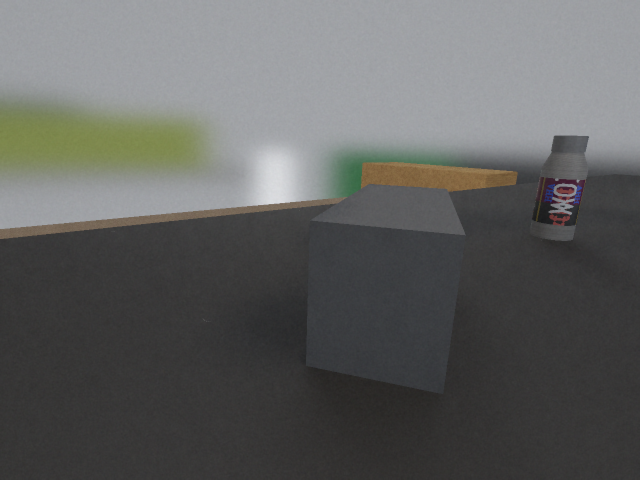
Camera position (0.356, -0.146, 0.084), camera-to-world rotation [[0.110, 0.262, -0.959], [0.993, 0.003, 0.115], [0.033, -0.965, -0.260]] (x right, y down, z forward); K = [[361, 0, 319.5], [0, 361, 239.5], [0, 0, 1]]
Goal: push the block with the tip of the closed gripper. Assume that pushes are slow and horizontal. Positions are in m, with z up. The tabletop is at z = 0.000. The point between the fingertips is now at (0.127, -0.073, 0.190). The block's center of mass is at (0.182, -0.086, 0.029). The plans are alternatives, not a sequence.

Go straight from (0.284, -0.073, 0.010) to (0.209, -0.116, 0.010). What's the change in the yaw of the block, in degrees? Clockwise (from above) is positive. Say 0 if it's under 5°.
27

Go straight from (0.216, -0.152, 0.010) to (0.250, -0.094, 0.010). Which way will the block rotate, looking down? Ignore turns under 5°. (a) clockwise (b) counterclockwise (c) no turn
b

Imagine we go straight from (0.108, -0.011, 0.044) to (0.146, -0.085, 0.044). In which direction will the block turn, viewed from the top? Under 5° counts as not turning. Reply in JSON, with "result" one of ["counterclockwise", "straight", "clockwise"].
{"result": "counterclockwise"}

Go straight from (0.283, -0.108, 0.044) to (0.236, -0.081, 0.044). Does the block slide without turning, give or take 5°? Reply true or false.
false

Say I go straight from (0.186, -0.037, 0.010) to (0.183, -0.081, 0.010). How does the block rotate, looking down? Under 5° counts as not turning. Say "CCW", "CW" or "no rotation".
no rotation

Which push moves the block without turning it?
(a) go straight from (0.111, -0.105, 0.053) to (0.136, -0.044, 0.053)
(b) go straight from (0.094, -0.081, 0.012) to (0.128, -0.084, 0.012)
(b)

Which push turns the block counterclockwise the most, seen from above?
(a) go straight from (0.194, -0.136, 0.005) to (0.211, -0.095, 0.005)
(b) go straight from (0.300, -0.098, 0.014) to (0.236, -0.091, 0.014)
(a)

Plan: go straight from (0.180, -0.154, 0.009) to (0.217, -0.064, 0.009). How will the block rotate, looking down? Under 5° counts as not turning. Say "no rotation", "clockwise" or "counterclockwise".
counterclockwise

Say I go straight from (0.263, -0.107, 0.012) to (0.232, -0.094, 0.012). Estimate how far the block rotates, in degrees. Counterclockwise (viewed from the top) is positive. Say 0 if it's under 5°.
0

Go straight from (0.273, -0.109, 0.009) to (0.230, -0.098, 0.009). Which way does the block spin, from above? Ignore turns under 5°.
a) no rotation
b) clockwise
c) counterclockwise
a
